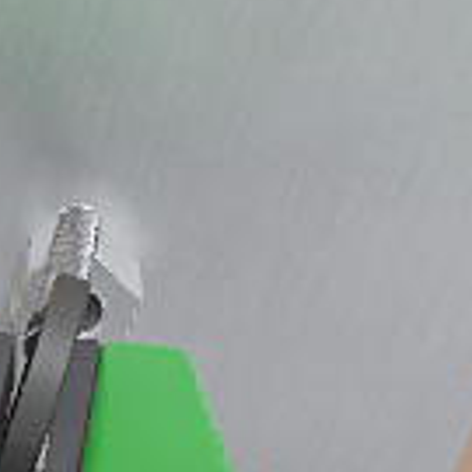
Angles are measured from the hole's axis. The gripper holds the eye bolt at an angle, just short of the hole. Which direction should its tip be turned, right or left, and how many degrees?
Left, 5 degrees
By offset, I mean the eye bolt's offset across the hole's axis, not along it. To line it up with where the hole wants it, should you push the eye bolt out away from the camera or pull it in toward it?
Push out
